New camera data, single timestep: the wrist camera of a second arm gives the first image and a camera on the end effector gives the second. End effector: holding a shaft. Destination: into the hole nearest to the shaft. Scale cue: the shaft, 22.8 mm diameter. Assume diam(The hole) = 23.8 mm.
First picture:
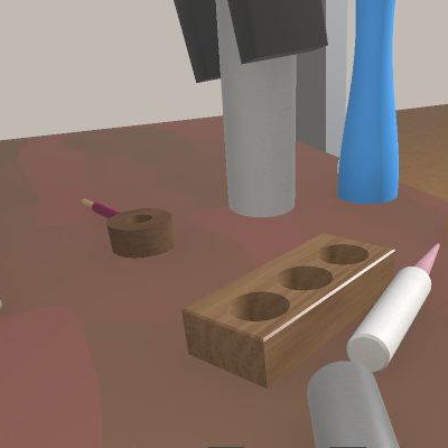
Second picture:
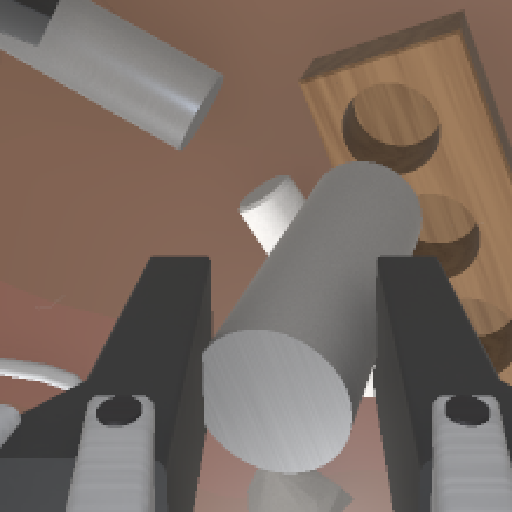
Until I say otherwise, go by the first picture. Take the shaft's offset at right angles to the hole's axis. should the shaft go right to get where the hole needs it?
no
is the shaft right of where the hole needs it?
yes
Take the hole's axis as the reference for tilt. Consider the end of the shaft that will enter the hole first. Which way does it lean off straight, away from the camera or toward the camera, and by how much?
Away from the camera, 4°
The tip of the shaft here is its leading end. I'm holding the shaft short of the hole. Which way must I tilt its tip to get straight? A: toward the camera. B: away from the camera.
A
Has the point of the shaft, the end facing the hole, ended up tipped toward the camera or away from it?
Away from it
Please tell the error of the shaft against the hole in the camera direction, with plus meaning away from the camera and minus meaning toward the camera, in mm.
+1 mm
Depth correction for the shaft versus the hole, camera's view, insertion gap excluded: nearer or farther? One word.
nearer
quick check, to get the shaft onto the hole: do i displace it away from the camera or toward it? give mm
toward the camera, 1 mm
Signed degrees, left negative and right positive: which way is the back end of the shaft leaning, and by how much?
+2°
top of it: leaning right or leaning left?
right
